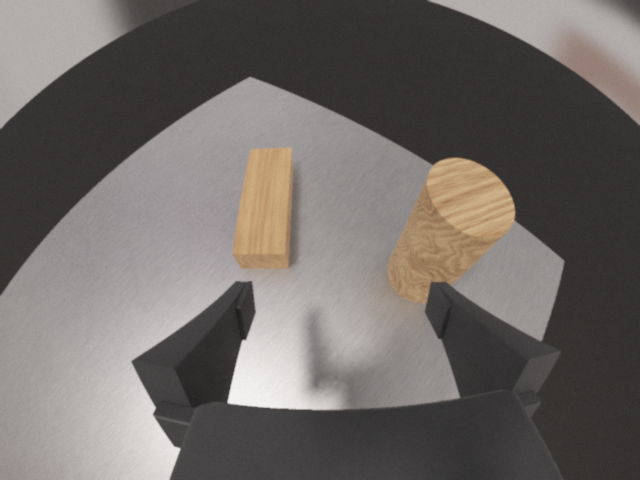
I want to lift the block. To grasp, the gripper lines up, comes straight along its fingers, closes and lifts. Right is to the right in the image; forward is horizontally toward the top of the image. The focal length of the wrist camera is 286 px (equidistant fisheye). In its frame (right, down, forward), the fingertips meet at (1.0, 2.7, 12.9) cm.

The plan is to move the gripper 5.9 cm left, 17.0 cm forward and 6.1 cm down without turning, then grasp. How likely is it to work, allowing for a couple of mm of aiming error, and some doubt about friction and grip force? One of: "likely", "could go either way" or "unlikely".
could go either way
